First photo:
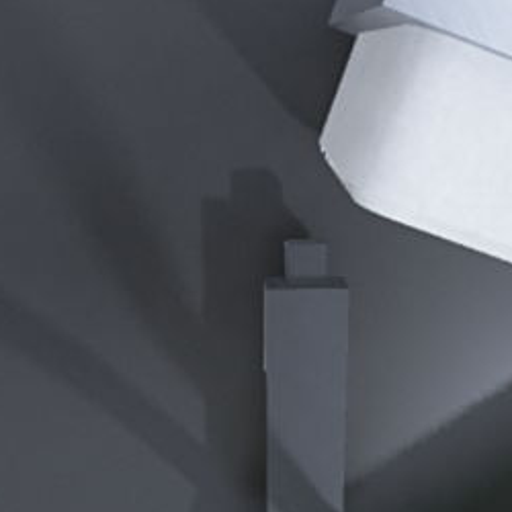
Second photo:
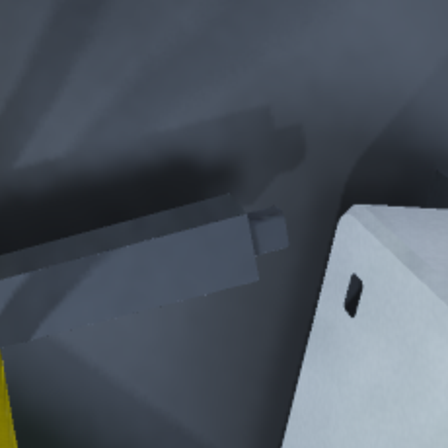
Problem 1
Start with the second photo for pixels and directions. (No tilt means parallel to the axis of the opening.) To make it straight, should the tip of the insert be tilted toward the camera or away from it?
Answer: The tip should be tilted 8° away from the camera.

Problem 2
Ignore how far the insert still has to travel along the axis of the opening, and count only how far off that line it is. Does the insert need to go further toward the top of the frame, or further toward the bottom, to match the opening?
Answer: Further toward the bottom

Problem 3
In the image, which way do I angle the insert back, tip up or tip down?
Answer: Tip down

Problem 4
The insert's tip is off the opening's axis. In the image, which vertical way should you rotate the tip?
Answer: Down

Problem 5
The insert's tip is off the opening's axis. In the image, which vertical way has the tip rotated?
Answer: Up

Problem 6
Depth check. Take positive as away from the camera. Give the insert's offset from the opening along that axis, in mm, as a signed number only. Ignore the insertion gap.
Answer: -0.8

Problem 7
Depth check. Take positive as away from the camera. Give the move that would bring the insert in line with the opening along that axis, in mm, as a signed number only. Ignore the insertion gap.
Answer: +0.8
